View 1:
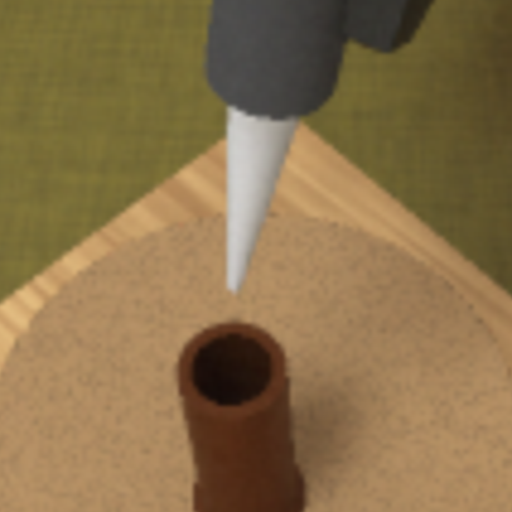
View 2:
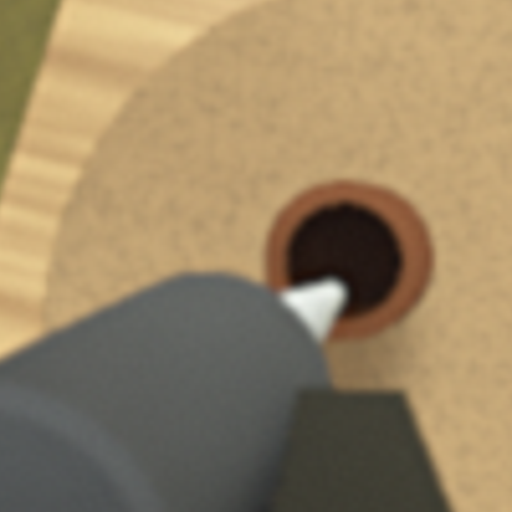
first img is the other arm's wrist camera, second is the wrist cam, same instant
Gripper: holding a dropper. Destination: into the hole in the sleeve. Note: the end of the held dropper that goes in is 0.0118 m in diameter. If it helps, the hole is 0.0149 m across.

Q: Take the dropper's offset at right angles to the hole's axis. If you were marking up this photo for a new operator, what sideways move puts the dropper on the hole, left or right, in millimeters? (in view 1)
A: Left, 2.4 mm

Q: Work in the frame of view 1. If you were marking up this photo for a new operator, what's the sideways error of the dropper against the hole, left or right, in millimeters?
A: Right, 2.4 mm

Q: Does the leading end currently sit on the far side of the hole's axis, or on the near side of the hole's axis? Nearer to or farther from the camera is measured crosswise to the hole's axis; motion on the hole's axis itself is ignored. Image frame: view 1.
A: far side

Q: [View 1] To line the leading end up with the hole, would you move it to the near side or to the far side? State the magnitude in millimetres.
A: near side, 2.7 mm

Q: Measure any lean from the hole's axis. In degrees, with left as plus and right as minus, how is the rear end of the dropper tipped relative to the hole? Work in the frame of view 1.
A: -9.3°
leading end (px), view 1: (234, 286)
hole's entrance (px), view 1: (231, 369)
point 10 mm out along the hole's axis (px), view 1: (227, 340)
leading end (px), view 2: (331, 295)
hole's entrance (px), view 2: (343, 260)
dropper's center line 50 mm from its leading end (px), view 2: (218, 387)
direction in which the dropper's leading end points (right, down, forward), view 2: [0.15, -0.21, 0.96]
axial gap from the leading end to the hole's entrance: 22.8 mm
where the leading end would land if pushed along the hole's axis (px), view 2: (341, 289)
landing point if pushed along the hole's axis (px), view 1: (243, 355)
